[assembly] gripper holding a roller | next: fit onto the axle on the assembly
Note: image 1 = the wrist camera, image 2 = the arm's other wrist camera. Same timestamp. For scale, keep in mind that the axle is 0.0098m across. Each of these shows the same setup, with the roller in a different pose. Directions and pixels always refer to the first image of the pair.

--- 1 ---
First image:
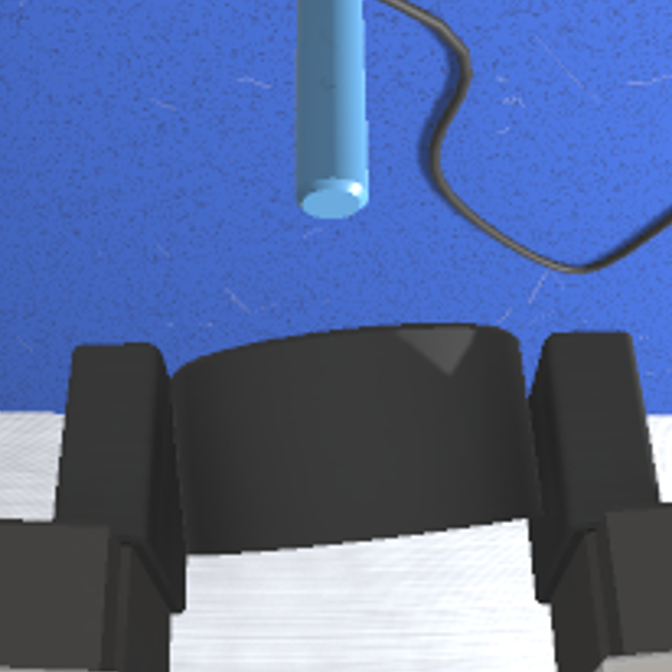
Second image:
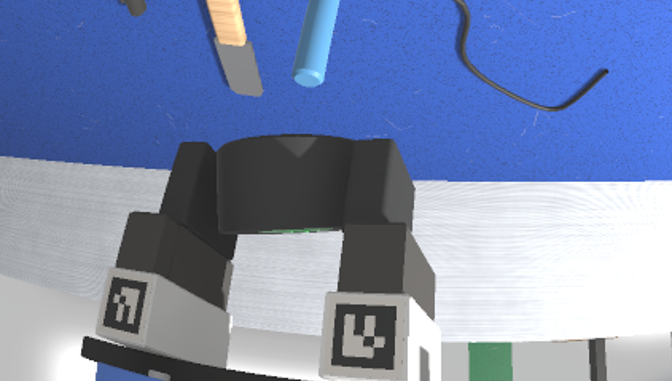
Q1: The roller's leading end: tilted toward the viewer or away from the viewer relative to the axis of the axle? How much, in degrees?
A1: Toward, 12.9°

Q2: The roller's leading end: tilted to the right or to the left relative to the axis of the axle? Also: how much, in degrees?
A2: Left, 5.2°

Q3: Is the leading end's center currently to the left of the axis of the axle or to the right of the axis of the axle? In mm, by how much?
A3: Right, 1.2 mm

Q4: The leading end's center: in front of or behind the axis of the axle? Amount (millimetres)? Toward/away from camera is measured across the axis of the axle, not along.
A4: In front, 4.2 mm

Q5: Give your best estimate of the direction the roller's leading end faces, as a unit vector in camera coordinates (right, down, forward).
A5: [-0.12, -0.97, 0.21]

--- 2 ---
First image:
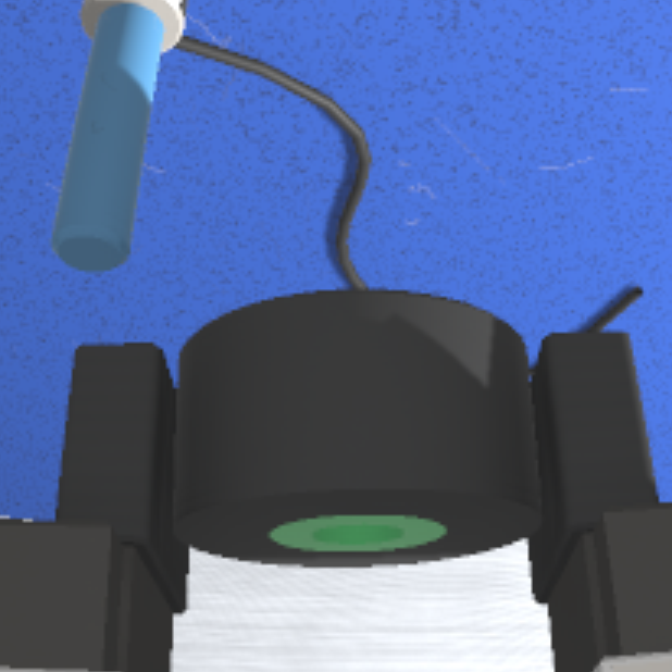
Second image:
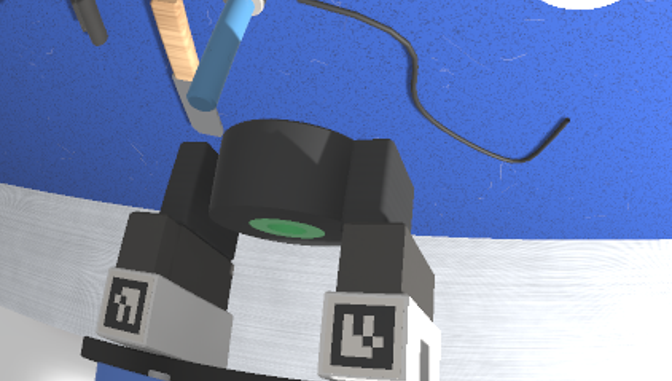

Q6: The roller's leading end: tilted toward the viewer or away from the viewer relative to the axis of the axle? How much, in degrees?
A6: Toward, 6.7°

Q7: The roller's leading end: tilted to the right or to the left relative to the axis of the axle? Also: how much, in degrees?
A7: Left, 2.1°

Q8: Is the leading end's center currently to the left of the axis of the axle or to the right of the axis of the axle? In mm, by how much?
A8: Right, 32.4 mm

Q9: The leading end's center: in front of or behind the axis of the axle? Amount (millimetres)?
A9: Behind, 2.9 mm

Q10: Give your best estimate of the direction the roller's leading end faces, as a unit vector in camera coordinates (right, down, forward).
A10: [-0.04, -0.90, 0.43]
